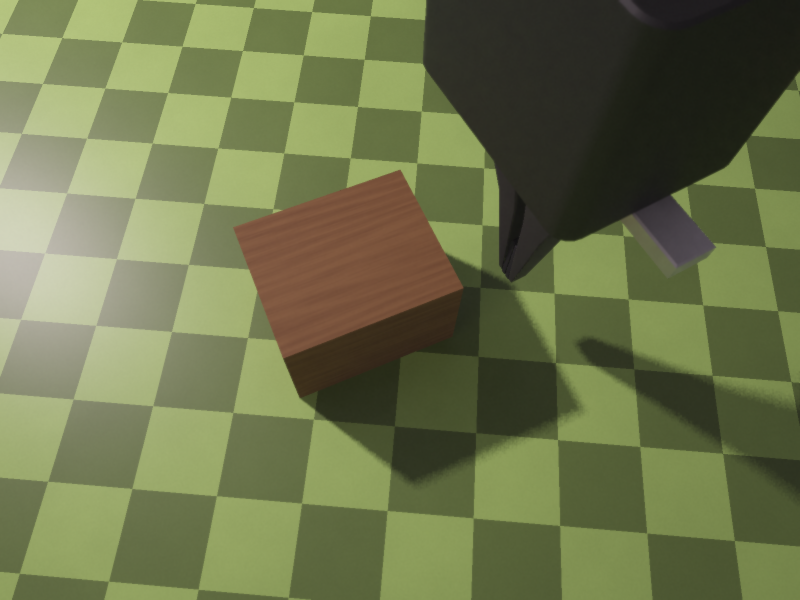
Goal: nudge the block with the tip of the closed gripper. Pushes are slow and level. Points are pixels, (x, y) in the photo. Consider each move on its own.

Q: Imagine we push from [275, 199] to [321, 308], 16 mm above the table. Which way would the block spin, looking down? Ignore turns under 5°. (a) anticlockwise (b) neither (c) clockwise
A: a

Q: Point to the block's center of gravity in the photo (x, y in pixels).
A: [349, 285]

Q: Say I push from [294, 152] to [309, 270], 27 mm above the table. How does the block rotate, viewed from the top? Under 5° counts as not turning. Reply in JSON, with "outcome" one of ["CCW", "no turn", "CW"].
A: {"outcome": "CCW"}

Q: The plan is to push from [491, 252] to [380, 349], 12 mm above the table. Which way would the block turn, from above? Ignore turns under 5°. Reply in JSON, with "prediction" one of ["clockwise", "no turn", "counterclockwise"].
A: {"prediction": "clockwise"}

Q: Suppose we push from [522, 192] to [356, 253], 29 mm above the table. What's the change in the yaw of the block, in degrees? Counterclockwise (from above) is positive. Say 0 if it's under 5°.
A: 10
